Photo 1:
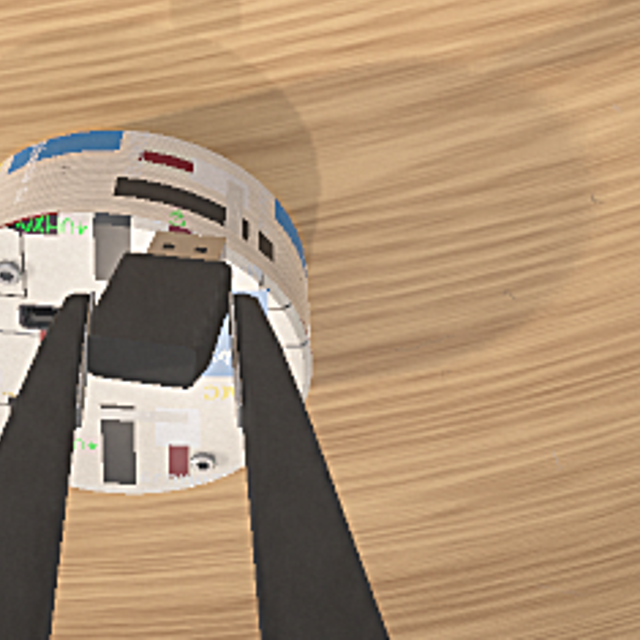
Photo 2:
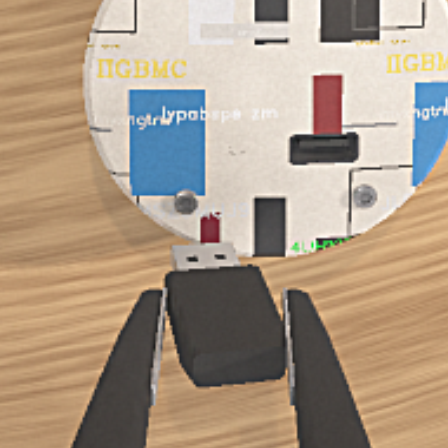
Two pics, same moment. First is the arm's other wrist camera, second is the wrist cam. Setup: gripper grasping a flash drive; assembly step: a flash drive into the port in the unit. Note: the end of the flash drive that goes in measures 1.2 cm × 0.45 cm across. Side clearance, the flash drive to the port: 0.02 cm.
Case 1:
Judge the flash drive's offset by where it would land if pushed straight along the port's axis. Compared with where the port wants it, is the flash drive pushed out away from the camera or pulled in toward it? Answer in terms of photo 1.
Pulled in
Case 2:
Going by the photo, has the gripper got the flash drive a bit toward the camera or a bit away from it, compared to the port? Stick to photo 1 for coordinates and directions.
A bit toward the camera, 24.1 mm.
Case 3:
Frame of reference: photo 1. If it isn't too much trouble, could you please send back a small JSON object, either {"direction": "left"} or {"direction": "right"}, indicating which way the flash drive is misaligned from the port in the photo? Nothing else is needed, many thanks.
{"direction": "right"}
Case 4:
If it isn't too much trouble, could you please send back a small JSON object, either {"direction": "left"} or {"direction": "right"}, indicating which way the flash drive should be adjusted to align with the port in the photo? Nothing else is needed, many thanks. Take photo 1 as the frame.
{"direction": "left"}
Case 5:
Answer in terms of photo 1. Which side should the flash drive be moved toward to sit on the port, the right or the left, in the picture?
left
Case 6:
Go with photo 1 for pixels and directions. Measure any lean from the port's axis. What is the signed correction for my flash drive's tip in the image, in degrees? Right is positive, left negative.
-8.7°
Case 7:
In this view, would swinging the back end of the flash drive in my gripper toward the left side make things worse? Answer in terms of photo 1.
Yes
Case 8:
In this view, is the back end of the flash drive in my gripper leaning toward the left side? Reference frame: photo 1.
Yes
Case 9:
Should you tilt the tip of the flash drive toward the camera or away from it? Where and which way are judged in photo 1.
toward
